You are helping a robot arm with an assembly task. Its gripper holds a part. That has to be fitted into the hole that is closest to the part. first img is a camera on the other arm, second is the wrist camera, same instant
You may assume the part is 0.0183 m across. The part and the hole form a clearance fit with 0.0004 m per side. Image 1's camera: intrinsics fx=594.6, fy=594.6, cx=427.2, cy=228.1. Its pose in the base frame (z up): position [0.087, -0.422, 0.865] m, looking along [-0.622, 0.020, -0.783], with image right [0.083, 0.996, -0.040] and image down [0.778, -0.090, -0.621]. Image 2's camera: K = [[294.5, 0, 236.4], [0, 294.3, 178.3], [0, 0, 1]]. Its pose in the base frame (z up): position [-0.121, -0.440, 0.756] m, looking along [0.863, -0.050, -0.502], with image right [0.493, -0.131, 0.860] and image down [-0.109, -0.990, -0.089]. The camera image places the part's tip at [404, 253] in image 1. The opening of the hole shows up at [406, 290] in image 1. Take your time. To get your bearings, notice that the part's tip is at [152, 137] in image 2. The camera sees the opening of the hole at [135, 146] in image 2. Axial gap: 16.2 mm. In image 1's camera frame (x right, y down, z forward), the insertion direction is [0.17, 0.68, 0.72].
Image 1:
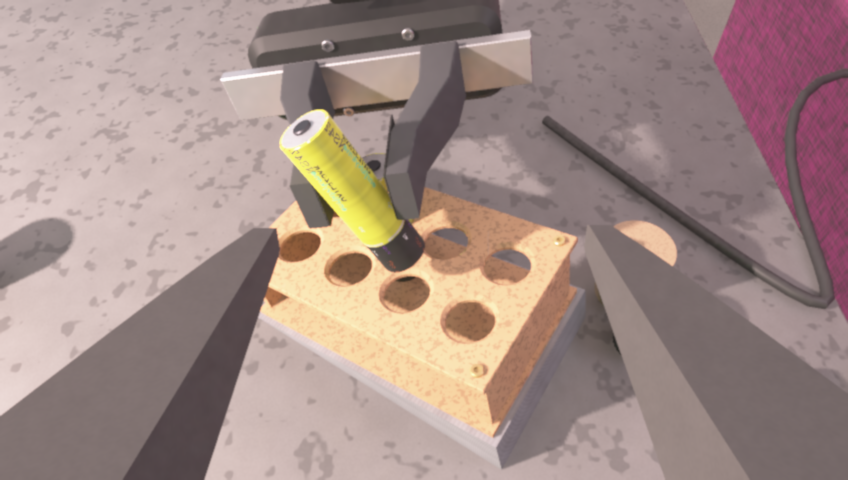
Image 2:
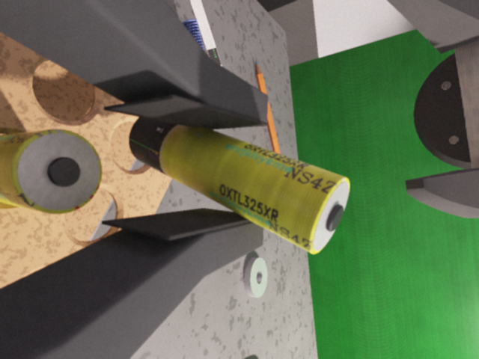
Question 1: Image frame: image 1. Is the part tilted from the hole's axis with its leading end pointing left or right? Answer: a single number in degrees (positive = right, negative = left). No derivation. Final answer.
17
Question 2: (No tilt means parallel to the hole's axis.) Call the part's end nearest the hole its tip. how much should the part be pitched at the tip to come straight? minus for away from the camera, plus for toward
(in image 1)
-6°
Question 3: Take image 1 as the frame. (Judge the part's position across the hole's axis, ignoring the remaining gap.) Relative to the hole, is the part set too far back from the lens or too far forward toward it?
Too far back from the lens, 4.2 mm.
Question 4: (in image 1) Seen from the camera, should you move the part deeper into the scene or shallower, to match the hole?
Shallower
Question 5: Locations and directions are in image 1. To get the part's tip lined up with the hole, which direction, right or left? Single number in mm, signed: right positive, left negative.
-3.6
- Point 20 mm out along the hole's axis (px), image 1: [395, 258]
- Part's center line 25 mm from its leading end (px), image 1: [370, 211]
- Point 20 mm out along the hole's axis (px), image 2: [171, 144]
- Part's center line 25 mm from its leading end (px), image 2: [203, 160]
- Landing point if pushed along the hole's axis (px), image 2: [123, 138]
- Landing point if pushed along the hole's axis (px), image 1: [412, 279]
